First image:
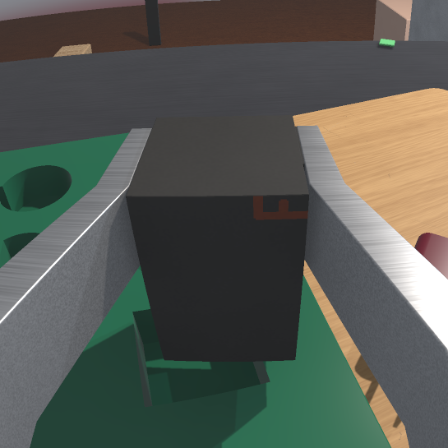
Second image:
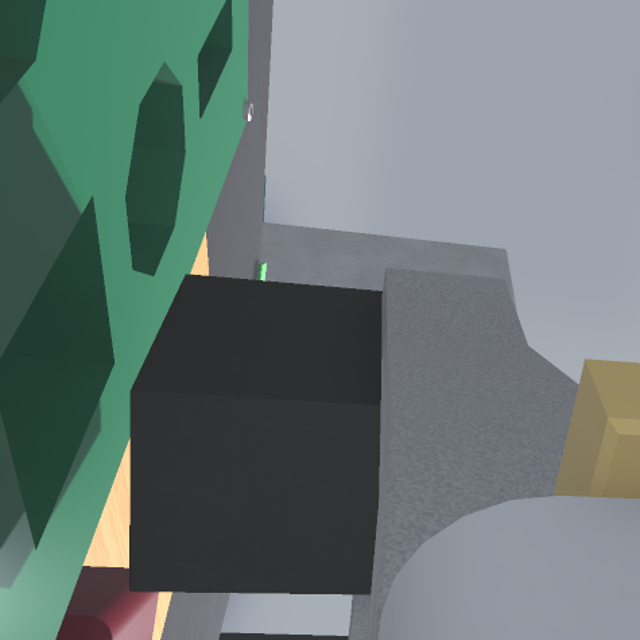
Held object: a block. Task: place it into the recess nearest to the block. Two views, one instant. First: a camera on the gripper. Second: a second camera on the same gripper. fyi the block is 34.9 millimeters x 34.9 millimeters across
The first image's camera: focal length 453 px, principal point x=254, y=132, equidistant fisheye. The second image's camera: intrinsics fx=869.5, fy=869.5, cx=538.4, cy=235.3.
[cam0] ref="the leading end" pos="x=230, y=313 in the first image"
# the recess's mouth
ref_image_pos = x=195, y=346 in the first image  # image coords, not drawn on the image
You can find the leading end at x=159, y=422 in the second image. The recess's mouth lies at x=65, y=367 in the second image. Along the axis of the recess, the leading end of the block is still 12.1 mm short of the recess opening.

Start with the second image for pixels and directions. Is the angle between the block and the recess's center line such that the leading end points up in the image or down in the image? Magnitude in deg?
down, 1°
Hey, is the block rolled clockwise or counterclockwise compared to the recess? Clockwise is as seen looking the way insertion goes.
clockwise
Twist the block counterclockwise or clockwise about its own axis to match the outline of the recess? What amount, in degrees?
counterclockwise, 15°
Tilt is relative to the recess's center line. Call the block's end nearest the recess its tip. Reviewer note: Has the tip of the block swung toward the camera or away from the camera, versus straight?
The tip has swung 2° toward the camera.
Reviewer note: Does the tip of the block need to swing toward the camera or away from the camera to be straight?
The tip needs to swing 2° away from the camera.
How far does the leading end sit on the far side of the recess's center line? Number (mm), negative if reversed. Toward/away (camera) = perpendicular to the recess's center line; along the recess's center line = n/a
+10
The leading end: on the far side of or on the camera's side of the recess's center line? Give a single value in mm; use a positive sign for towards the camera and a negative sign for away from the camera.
-10
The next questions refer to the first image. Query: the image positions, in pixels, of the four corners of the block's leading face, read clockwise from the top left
x=177, y=271, x=286, y=270, x=295, y=360, x=164, y=360
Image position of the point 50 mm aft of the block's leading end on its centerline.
x=221, y=168
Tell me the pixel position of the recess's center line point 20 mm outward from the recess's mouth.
x=188, y=306
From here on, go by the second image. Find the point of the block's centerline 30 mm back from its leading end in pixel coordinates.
x=353, y=432
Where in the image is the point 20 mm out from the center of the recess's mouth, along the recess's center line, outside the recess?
x=208, y=379
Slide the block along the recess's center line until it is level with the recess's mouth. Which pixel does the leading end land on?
x=76, y=416
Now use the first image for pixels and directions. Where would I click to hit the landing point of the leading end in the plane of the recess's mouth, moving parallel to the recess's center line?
x=232, y=336
